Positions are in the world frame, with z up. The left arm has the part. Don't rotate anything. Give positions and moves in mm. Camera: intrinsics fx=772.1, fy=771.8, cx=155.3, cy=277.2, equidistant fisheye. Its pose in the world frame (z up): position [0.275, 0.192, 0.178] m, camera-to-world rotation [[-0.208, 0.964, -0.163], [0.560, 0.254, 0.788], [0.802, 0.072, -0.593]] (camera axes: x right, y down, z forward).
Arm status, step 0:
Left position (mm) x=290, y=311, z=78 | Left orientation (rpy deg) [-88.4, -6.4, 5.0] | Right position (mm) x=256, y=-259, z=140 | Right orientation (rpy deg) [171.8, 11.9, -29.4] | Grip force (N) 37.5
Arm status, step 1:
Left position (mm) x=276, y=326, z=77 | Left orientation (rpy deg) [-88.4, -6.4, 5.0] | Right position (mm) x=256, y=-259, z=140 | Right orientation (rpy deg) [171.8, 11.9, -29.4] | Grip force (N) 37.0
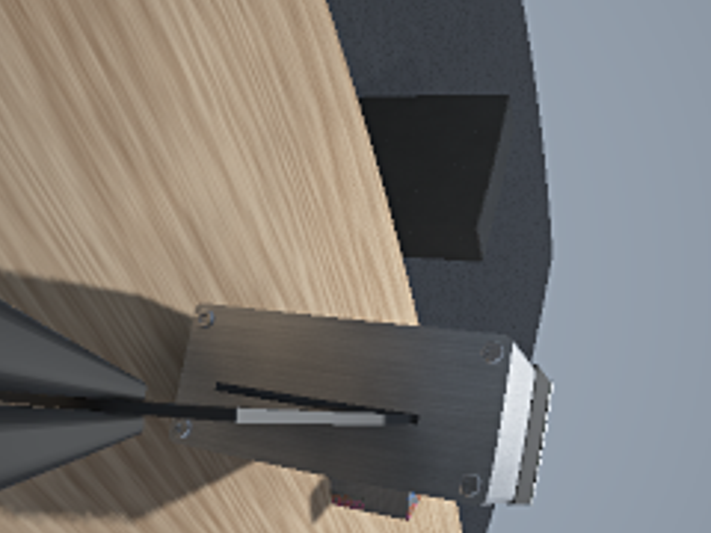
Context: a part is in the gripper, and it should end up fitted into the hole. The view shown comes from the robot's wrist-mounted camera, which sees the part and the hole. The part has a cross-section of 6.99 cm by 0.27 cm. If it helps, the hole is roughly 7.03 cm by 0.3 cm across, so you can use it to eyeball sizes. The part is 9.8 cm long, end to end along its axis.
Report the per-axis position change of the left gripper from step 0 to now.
x=-14, y=15, z=-1

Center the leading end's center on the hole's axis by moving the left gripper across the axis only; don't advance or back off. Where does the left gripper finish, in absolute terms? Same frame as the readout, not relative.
x=272, y=326, z=78

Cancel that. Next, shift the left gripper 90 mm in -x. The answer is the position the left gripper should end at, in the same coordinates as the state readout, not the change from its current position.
x=186, y=326, z=77
